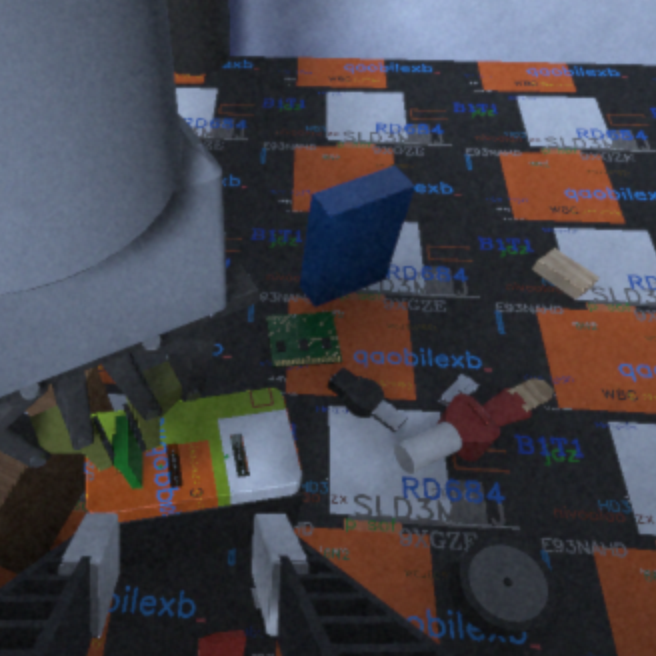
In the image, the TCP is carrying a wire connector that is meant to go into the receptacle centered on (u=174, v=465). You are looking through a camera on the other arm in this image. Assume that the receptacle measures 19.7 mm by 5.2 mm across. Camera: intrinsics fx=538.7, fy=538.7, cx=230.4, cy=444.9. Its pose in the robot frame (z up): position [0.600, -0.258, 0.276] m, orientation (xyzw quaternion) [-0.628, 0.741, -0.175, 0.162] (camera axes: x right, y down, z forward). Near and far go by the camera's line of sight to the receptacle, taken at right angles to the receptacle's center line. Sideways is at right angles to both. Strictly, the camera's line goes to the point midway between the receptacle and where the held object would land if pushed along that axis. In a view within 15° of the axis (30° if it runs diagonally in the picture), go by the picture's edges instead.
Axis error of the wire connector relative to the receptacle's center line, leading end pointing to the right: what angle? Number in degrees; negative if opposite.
4
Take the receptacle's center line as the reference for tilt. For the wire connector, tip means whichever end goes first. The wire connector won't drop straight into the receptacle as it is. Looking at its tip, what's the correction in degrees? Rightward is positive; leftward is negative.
-4°
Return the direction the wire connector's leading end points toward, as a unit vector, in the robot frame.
[0.00, -0.07, -1.00]
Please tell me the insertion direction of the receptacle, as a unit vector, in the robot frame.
[0.00, 0.00, -1.00]
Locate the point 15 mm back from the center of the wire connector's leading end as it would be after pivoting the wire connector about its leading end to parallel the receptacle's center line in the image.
[130, 450]
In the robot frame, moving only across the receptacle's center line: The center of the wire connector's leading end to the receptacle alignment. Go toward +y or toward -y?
-y
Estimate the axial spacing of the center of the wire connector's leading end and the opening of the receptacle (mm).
1
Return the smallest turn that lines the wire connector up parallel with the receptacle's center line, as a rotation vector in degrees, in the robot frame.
[4, 0, 0]
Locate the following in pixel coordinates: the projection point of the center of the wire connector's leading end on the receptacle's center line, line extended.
[174, 464]
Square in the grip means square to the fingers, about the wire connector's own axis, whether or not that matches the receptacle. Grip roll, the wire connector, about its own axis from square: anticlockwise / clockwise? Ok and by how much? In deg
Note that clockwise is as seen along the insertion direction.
22° clockwise
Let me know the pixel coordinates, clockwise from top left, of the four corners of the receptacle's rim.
[165, 444], [177, 442], [183, 486], [170, 488]
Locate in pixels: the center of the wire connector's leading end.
[137, 467]
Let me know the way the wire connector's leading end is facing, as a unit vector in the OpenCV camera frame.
[0.09, 0.45, 0.89]
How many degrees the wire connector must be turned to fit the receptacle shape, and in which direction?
4° counterclockwise
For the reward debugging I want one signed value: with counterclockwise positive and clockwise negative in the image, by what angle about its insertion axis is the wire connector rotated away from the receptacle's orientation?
-4°
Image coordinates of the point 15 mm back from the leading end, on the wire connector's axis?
[127, 451]
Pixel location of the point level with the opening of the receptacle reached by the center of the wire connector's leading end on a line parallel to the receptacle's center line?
[137, 468]
